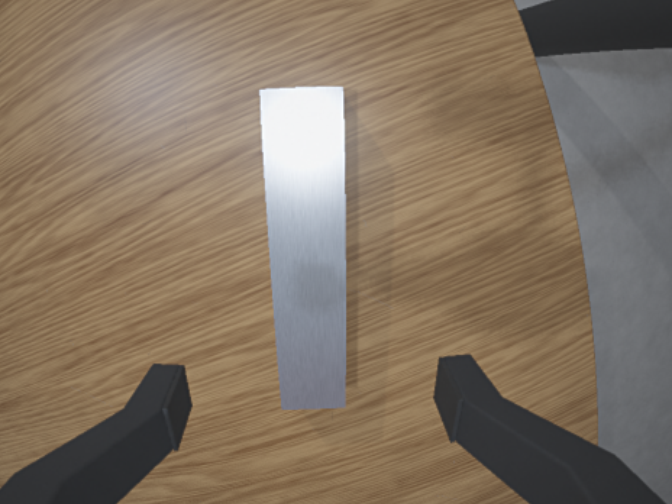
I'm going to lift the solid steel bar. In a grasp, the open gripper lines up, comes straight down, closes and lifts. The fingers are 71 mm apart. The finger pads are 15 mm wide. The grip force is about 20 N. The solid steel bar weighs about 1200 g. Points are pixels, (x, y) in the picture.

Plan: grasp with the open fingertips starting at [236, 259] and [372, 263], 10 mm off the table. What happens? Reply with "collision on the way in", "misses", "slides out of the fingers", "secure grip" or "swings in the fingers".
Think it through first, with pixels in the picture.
Way in: clear.
The fingers overlap it by 13 mm from their tips.
Width at the pads: 37 mm
Once gripped, the pads press on it head-on.
Weight: about 1200 g
Center of mass: [308, 261], 1 mm horizontally from the middle of where it's gripped
The pads can hold that.
Answer: secure grip
